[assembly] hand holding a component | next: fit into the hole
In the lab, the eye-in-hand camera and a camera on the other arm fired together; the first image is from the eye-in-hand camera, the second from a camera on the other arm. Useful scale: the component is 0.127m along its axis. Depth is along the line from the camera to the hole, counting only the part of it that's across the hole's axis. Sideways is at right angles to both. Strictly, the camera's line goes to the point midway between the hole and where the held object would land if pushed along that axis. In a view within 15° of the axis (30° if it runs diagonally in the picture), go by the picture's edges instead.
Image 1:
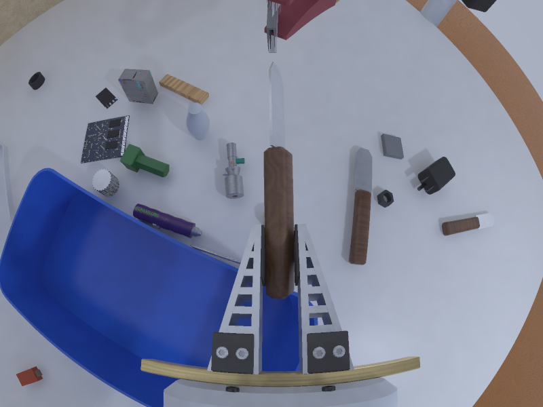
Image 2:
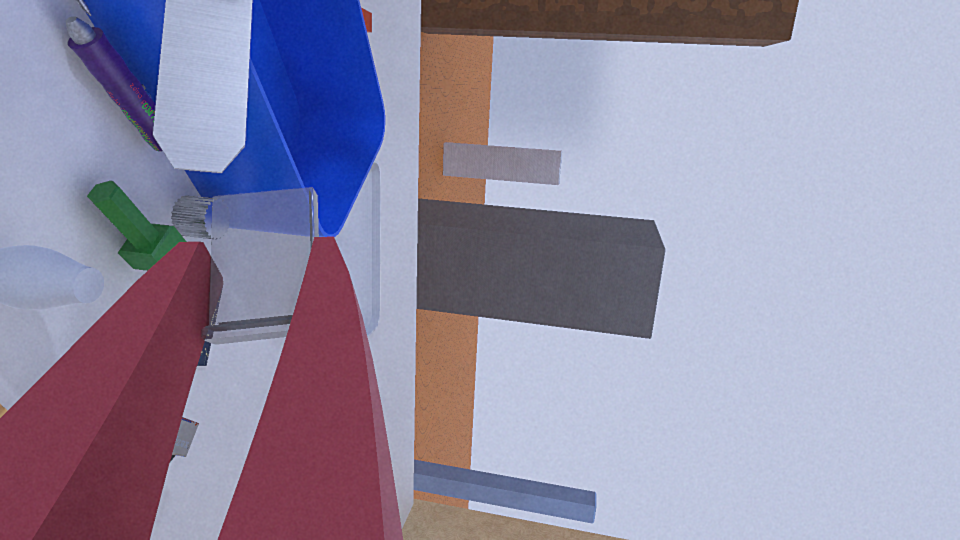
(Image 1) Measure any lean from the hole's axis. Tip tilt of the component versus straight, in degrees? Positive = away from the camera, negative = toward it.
+3°
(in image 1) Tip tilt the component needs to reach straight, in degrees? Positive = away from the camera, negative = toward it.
-3°
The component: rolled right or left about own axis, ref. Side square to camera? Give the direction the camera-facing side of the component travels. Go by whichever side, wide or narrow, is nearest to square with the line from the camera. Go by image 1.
Left
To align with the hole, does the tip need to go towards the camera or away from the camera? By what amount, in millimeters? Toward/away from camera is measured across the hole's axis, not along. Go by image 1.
Towards, 15.3 mm
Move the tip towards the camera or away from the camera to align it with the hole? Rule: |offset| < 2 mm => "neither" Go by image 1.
Towards
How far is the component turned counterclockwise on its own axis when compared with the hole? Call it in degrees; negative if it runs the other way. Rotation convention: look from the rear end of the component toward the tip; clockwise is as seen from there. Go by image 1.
20
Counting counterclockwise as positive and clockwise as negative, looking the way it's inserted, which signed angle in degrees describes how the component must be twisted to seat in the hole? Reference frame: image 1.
-20°
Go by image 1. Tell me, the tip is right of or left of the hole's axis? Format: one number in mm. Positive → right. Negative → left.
2.9
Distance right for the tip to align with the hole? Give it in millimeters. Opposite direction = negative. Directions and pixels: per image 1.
-2.9
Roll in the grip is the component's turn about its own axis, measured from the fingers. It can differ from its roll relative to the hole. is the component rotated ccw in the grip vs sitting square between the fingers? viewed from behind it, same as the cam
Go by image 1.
yes
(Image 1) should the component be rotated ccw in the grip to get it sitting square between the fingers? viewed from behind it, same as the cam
no
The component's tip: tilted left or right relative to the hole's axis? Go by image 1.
Left
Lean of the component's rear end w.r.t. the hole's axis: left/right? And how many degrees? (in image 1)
Right, 3 degrees
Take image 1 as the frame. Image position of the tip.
x=276, y=66
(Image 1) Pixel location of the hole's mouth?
x=271, y=41
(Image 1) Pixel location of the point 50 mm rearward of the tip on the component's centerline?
x=278, y=147
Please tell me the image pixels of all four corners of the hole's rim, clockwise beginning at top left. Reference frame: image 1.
x=269, y=29, x=273, y=29, x=274, y=52, x=270, y=51
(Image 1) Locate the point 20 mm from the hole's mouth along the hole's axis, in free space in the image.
x=270, y=72
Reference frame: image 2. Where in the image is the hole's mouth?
x=266, y=195
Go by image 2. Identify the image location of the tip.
x=198, y=170
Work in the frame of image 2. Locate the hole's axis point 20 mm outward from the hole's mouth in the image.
x=265, y=123
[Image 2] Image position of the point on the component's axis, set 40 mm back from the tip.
x=208, y=28
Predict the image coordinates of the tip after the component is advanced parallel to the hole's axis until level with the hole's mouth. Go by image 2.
x=197, y=197
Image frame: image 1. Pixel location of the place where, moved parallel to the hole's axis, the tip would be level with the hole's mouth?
x=276, y=56
